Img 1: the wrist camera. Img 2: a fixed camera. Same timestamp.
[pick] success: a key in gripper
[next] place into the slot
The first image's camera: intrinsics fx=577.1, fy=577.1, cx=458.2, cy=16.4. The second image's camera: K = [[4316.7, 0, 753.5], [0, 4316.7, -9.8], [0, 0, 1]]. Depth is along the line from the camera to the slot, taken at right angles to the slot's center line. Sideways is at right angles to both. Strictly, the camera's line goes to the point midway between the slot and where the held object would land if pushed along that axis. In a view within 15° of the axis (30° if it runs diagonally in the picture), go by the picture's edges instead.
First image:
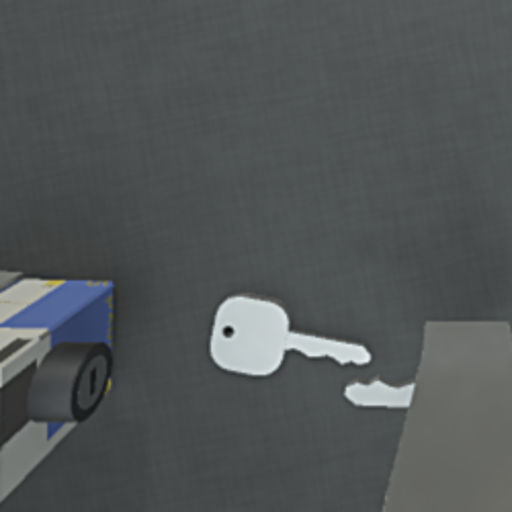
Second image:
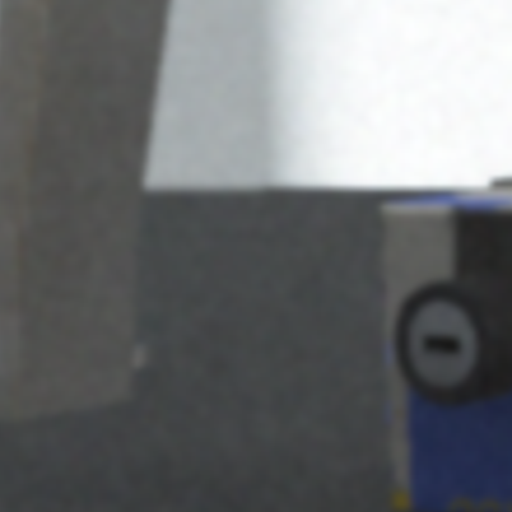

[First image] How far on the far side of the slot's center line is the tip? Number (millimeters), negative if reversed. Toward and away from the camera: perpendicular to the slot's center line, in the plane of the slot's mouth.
-8

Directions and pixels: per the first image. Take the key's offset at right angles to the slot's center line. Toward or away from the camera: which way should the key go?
Away from the camera

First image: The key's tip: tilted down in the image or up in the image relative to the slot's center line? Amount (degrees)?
1° up
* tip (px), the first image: [346, 388]
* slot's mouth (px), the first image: [92, 381]
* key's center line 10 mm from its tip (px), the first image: [383, 390]
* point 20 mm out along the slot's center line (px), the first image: [164, 383]
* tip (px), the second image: [140, 355]
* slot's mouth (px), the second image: [442, 344]
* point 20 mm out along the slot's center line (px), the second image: [359, 359]
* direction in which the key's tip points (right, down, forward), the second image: [0.56, -0.05, 0.82]
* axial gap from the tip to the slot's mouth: 72 mm
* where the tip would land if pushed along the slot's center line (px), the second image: [459, 300]
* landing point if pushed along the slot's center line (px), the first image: [77, 383]
